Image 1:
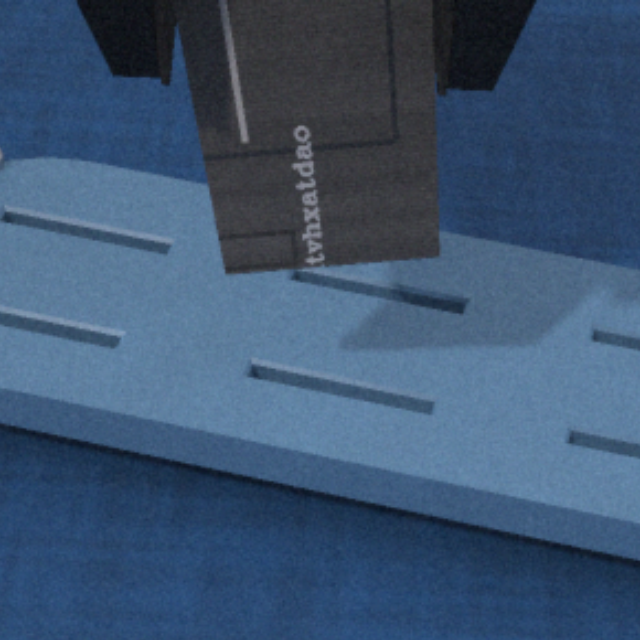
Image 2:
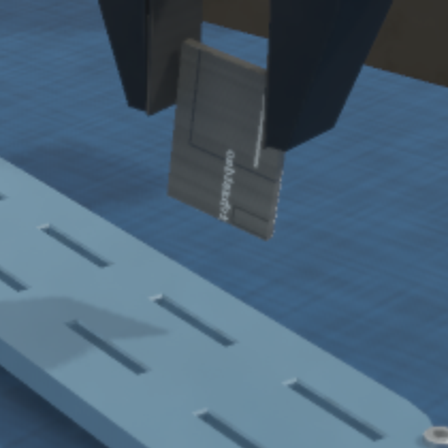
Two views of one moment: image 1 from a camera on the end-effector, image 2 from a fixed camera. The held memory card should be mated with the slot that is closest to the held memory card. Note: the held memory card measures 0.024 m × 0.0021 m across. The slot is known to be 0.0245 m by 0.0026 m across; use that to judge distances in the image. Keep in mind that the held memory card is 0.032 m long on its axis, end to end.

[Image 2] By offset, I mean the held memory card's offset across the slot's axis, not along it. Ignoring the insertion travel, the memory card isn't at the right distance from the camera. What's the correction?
Bring it closer to the camera.
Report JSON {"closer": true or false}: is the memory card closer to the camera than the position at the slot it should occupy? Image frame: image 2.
{"closer": false}
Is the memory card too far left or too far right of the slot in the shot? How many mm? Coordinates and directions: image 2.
Right, 4 mm
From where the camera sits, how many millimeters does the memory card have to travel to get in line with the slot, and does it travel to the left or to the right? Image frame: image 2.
4 mm, to the left
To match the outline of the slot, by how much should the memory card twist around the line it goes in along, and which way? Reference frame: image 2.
Clockwise, 16°.
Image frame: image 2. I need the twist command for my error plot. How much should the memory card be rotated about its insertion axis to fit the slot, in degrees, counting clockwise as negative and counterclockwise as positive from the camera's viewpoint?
-16°
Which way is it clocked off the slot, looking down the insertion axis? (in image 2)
Counterclockwise
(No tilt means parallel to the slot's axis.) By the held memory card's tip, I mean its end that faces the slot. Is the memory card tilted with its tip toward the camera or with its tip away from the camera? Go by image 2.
It's tilted 7° with its tip away from the camera.
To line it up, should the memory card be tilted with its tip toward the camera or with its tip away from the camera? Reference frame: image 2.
Tilt it 7° with its tip toward the camera.
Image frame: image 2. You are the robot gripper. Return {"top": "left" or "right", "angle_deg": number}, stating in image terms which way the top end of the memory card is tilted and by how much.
{"top": "right", "angle_deg": 3}
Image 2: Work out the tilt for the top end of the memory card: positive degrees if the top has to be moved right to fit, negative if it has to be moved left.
-3°
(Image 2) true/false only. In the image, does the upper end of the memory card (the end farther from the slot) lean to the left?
false
